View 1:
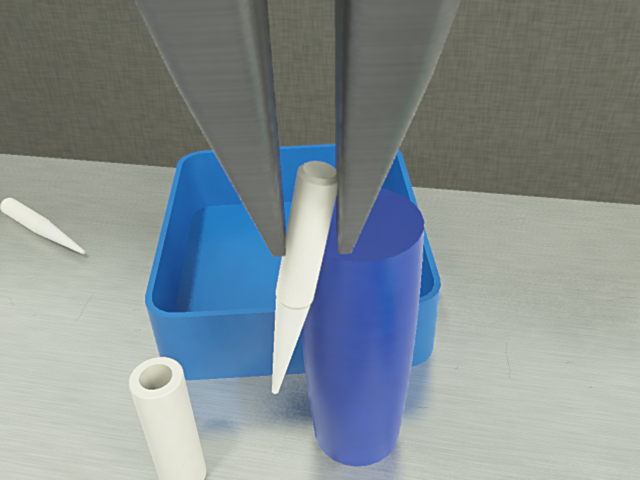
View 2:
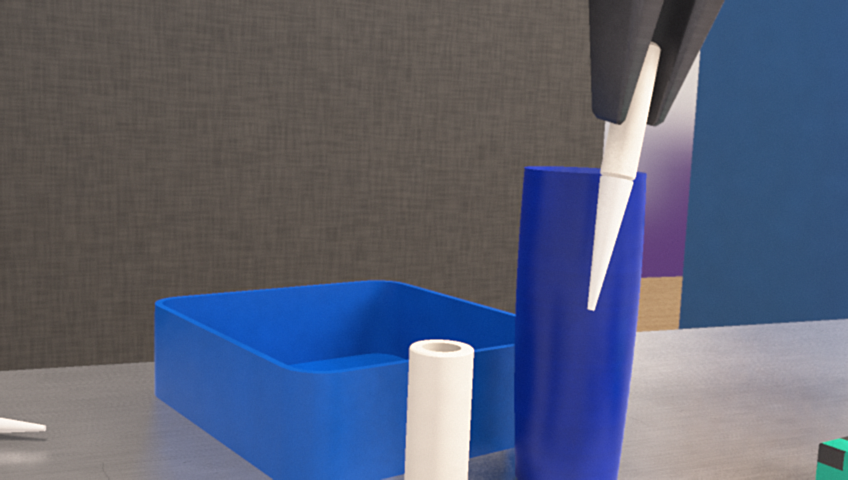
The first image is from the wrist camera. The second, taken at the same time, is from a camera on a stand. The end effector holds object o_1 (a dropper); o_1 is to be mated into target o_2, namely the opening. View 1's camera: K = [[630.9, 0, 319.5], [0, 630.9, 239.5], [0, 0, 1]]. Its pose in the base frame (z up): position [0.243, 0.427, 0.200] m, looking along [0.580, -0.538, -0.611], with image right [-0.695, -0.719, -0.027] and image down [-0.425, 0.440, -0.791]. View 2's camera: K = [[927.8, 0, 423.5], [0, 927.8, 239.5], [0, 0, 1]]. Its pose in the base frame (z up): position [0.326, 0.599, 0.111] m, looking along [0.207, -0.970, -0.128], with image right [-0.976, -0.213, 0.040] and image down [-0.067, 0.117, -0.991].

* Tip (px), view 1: [275, 391]
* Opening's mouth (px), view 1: [155, 376]
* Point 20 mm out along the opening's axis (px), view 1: [142, 328]
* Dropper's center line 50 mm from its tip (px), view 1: [304, 243]
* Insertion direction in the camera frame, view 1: [0.03, 0.79, 0.61]
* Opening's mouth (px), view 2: [441, 347]
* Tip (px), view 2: [590, 309]
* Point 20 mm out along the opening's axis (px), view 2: [445, 267]
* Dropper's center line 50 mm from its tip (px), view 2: [629, 117]
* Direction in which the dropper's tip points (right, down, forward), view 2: [-0.20, 0.98, 0.00]
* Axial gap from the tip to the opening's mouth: 9.1 mm
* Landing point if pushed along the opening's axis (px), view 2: [588, 344]
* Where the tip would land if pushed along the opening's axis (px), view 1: [277, 412]
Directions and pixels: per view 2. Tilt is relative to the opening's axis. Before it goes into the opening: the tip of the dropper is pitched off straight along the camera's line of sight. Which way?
Toward the lens
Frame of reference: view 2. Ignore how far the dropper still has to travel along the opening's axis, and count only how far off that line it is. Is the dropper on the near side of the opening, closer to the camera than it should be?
No
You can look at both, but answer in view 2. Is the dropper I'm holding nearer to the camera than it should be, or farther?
It's farther than it should be.
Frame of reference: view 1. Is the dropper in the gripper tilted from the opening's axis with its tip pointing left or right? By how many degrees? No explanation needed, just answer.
Left, 11.4°
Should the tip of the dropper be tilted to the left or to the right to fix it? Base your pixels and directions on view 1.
The tip should be tilted to the right.
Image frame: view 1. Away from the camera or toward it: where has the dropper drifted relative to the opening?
Toward it
